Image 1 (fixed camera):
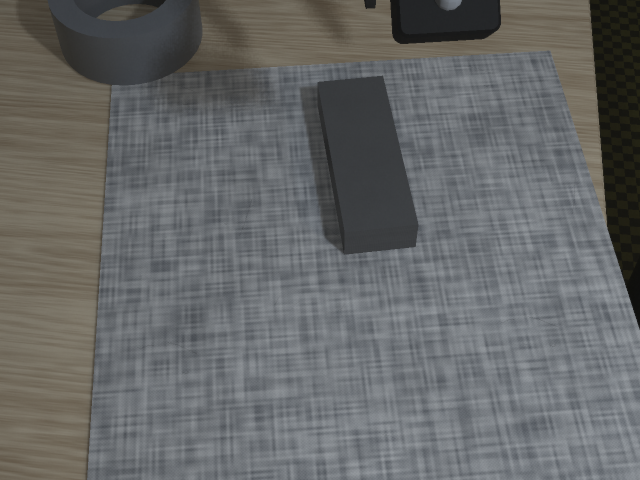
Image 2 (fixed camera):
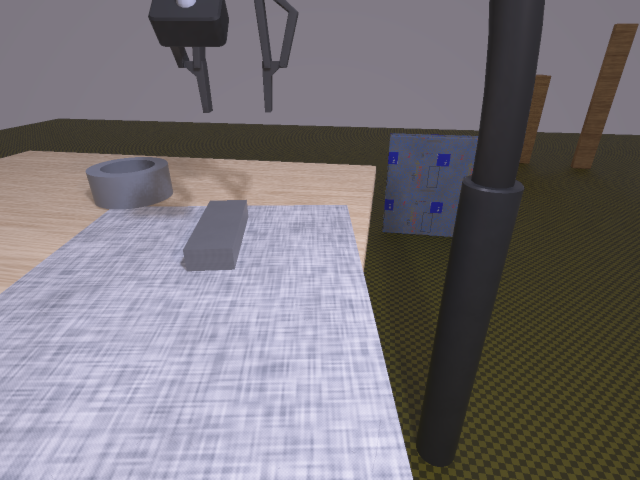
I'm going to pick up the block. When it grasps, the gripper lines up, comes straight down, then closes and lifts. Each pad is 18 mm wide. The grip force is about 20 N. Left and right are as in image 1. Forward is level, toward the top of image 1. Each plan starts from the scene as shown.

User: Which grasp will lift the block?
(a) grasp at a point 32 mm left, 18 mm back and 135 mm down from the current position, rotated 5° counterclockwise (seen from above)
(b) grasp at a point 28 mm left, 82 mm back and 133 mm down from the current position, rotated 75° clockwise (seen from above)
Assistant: (a)

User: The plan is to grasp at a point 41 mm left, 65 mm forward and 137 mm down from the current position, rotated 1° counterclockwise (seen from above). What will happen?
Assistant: The fingers miss it, and close on air.

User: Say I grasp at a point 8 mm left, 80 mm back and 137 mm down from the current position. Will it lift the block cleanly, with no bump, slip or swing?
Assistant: No.

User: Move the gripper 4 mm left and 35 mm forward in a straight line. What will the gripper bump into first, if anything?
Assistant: Nothing

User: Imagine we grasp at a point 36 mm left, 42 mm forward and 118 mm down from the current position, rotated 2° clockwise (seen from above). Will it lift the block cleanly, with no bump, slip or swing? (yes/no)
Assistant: no

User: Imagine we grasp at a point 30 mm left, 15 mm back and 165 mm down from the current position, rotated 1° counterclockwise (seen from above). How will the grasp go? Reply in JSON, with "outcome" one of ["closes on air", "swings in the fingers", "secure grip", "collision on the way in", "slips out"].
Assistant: {"outcome": "collision on the way in"}

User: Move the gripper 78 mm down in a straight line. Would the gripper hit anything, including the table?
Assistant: No

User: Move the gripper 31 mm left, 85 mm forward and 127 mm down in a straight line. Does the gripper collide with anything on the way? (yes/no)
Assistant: no
